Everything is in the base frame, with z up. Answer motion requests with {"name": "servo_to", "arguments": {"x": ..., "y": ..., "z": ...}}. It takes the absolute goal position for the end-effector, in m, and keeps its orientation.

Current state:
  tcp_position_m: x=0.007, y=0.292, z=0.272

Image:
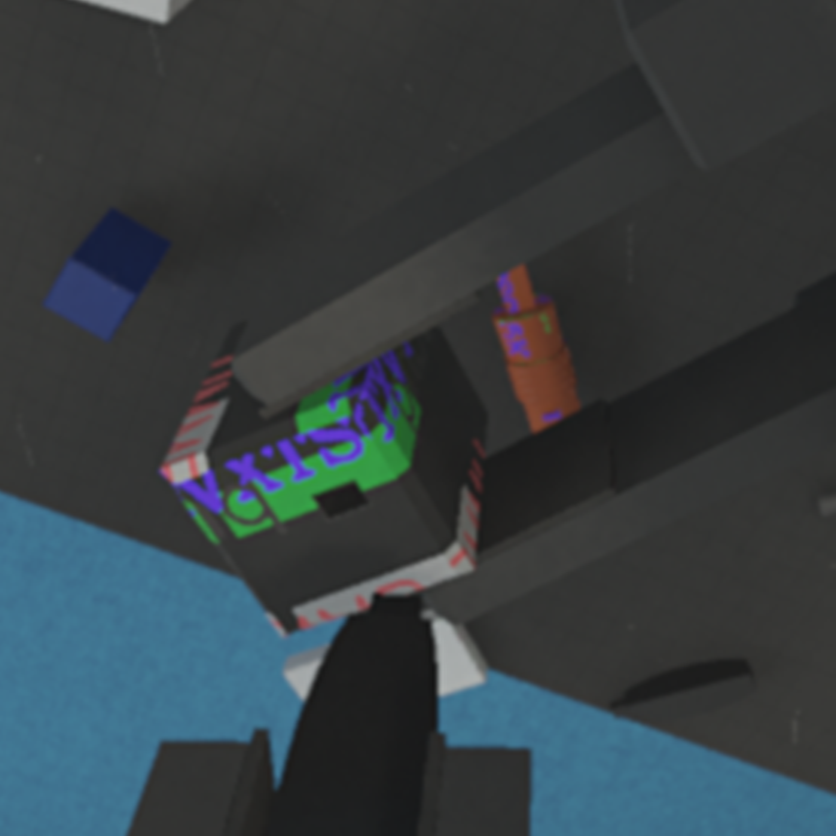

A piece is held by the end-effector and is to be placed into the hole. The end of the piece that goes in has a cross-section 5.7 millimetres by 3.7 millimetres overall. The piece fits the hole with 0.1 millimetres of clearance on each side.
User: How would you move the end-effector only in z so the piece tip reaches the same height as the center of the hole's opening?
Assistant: {"name": "servo_to", "arguments": {"x": 0.007, "y": 0.292, "z": 0.254}}
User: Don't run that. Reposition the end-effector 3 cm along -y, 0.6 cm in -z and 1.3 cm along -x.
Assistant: {"name": "servo_to", "arguments": {"x": -0.006, "y": 0.262, "z": 0.266}}
